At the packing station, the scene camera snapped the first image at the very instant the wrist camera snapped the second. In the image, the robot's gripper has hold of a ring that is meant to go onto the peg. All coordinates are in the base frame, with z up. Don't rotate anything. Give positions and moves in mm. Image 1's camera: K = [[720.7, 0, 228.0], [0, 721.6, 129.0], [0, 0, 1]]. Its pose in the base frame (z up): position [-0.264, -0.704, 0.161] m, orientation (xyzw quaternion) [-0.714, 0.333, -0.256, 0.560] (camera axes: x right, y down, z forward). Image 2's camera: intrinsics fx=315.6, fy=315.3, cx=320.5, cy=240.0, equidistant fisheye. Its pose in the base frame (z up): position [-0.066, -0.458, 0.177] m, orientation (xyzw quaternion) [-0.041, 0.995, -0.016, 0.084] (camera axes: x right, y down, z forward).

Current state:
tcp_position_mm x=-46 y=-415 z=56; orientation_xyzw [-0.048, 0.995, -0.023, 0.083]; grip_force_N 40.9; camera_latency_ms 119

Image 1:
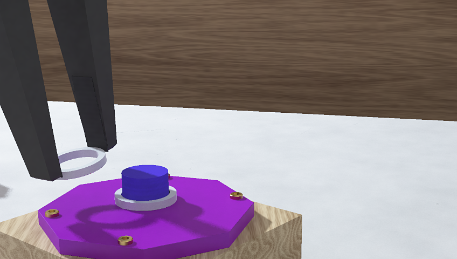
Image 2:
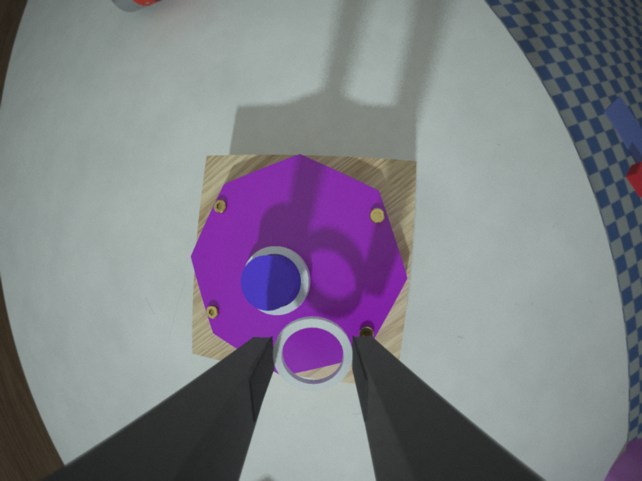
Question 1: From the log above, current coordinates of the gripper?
x=-46 y=-415 z=56
